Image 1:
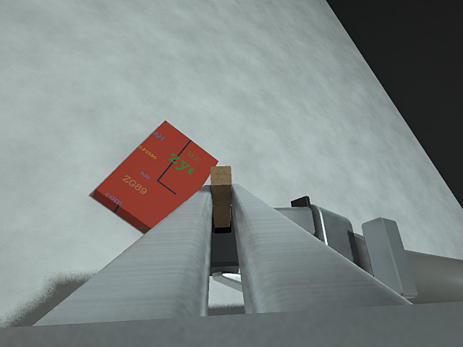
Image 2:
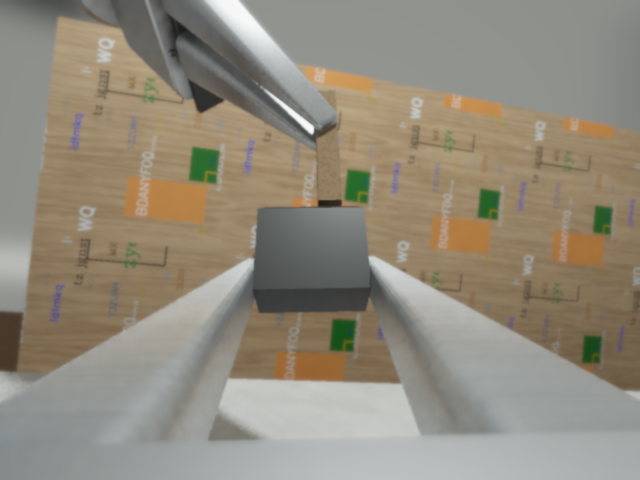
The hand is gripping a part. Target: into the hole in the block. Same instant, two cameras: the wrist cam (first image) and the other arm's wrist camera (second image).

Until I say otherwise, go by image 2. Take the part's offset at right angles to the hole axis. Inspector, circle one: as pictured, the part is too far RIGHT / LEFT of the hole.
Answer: Right

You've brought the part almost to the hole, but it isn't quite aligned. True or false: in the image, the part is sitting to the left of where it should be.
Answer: False

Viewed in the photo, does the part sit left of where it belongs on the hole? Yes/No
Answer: No
